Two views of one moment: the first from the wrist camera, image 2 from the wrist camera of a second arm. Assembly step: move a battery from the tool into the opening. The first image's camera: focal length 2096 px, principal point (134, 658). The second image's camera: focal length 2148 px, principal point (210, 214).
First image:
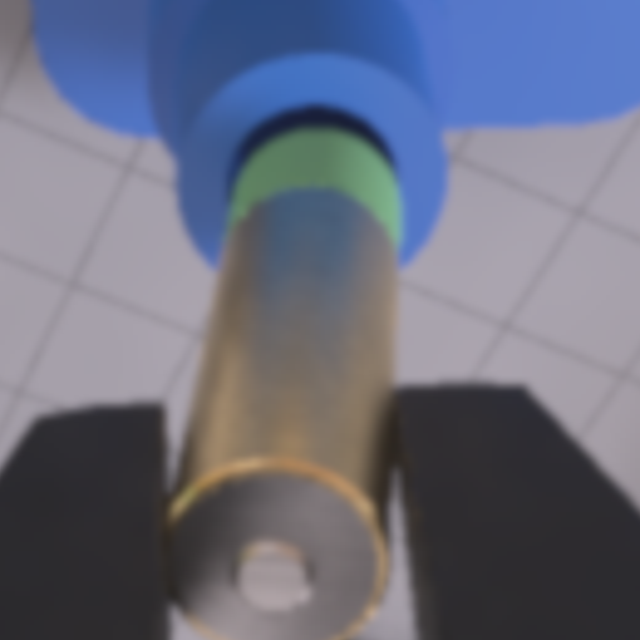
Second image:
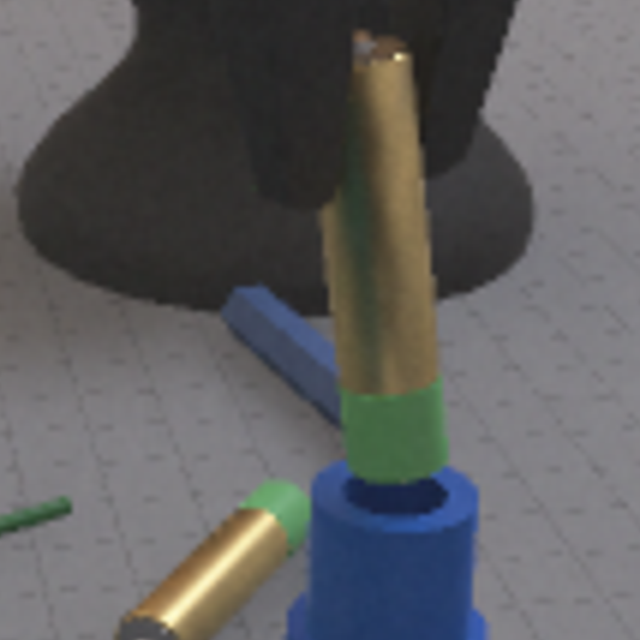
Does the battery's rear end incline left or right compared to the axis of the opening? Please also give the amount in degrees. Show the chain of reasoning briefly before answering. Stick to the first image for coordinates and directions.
Leading end at (316, 209)
30 mm back along its center line: (290, 426)
If it were straight, that would be at (346, 481)
The difference has a component of 48.9 px left
At about 19.65 px/mm, that's 48.9 / 19.65 = 2.5 mm
Its rear end leans asin(2.5 / 30) = 5° that way, so its leading end points right
Final answer: 5° left
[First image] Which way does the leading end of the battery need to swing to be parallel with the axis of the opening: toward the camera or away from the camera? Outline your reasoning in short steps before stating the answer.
If it were straight, the battery would be seen about 28° from end-on
It's seen about 21° from end-on
Its rear end leans 28 - 21 = 7° toward the camera, so its leading end points away from the camera
Final answer: toward
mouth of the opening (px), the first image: (311, 184)
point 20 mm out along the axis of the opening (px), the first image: (329, 347)
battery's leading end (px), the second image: (398, 463)
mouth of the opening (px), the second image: (395, 491)
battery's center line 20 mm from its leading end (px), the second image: (379, 282)
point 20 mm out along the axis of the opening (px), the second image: (405, 313)
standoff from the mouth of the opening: 3.2 mm
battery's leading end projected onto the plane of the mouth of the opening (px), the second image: (396, 491)
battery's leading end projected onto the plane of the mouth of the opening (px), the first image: (314, 185)
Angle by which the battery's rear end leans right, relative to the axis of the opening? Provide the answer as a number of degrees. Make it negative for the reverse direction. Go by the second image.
-8
